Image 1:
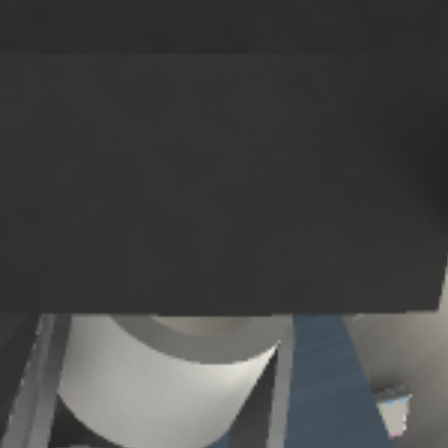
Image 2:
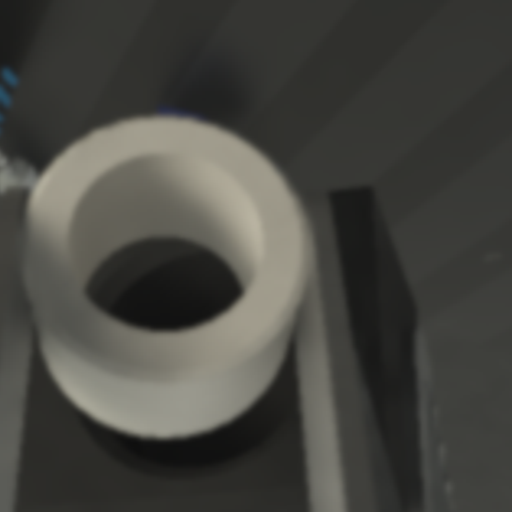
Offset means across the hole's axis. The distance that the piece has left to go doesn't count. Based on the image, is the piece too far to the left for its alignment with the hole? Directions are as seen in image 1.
Yes
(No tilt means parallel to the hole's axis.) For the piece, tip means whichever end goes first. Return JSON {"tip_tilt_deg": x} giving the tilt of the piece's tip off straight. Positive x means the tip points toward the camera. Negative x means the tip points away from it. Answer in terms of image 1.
{"tip_tilt_deg": -5}
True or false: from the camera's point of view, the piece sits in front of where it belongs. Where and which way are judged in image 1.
True
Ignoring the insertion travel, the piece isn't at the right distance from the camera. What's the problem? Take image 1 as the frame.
It's too close to the camera.
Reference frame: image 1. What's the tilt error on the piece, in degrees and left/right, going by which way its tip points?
19° right
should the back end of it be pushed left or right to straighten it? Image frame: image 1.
right
